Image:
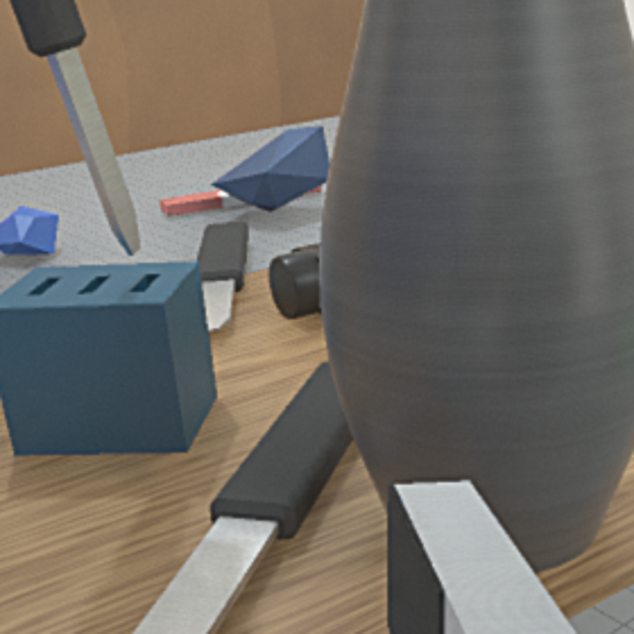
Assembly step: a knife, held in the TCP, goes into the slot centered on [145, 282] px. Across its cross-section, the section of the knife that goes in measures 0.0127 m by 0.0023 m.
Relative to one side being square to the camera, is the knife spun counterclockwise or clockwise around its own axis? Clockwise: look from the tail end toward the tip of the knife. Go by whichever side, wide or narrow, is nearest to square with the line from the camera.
clockwise
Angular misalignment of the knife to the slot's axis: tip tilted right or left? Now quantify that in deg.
right, 10°
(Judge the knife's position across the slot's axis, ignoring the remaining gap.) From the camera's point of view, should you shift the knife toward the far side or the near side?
The near side
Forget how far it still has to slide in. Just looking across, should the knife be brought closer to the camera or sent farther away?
closer
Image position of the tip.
(135, 252)
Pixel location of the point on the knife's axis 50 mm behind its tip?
(60, 49)
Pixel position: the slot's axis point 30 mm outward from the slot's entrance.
(125, 160)
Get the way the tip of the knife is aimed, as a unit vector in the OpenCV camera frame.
[0.25, 0.88, 0.41]
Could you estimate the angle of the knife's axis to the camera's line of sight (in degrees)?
78°
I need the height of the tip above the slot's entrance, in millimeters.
5.7 mm
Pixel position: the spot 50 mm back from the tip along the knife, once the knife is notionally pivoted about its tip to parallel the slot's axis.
(99, 42)
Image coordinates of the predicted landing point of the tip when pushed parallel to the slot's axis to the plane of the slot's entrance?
(138, 273)
